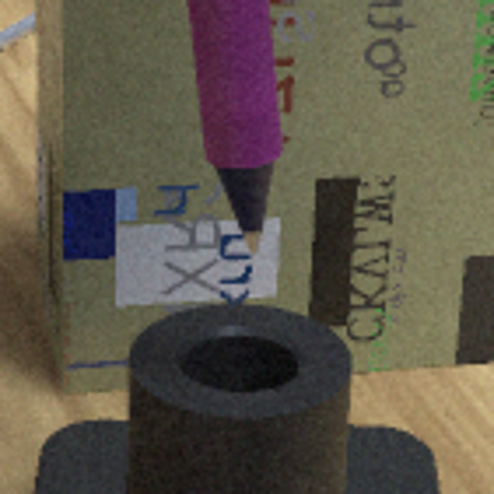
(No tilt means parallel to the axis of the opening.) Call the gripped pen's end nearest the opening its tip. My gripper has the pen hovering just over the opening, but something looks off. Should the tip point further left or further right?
Further left.
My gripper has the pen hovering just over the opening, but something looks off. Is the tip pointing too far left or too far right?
Too far right.
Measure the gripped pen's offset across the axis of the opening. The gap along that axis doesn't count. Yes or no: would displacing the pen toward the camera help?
No
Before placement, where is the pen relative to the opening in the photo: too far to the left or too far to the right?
It's too far to the right.
